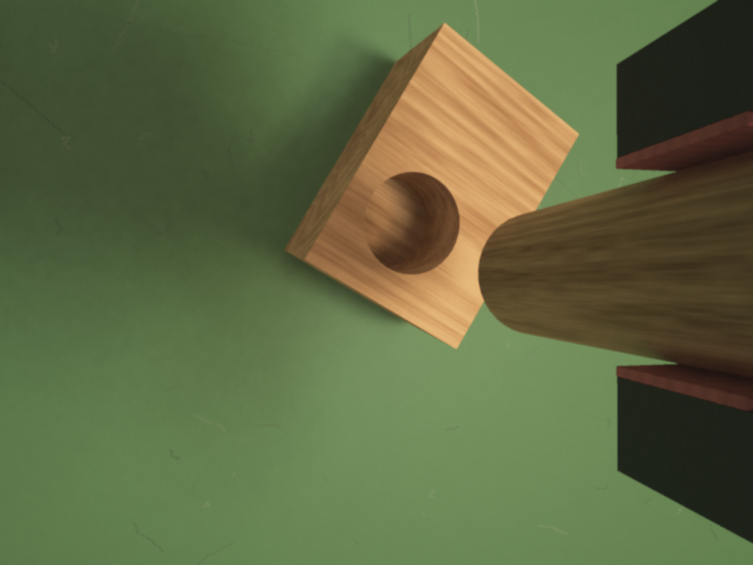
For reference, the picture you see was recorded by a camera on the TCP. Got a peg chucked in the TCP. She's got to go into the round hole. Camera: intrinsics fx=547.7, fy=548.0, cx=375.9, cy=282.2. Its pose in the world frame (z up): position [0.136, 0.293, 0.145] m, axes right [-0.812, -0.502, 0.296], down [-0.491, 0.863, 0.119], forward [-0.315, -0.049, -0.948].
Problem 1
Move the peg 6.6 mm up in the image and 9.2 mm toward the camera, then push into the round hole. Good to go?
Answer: Not yet. Tilt the peg's tail end 6.3° down in the image and 7.0° away from the camera, pivoting on its tip. Then make that move, and guide it straight in.
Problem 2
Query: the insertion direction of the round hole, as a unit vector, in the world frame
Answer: [0.00, 0.00, -1.00]
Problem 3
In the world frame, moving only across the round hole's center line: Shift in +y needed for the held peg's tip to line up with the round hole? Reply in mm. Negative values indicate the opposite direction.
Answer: -2.2
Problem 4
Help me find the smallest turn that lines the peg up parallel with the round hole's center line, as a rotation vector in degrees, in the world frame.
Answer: [-3, -9, 0]
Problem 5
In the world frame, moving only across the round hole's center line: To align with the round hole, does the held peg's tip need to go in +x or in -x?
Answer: +x
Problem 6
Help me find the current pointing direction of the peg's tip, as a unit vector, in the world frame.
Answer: [-0.16, 0.05, -0.99]
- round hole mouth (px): [413, 223]
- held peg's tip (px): [535, 273]
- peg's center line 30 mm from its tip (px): [663, 268]
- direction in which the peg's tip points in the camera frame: [-0.19, 0.00, 0.98]
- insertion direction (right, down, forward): [-0.30, -0.12, 0.95]
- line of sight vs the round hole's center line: 21.1°
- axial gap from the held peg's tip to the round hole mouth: 34.9 mm
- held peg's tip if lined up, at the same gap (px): [491, 227]
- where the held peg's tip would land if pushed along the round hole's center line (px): [447, 257]
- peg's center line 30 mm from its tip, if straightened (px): [686, 300]
